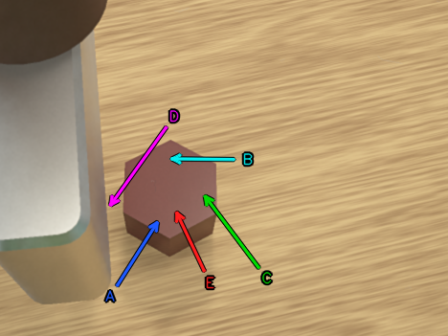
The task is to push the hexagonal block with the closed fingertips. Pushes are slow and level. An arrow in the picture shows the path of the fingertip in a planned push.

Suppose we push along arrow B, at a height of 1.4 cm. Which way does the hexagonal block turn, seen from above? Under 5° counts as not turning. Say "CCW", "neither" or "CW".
CCW
